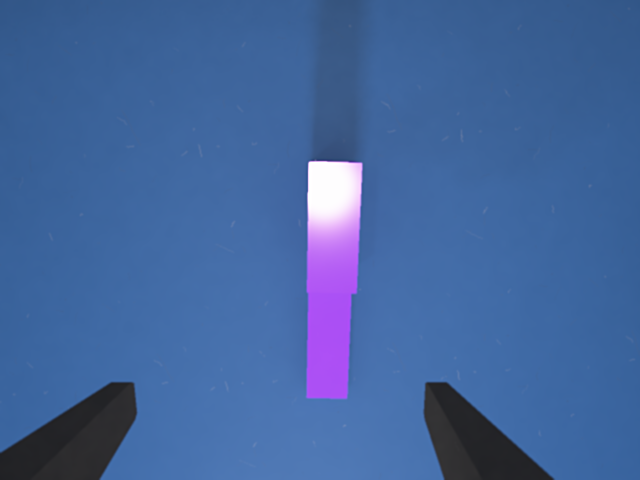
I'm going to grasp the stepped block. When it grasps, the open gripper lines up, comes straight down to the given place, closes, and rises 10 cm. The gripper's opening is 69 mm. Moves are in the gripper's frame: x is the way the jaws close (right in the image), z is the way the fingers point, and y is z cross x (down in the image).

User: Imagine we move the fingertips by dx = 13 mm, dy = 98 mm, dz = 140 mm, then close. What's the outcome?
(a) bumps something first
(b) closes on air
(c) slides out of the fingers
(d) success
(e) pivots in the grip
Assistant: b
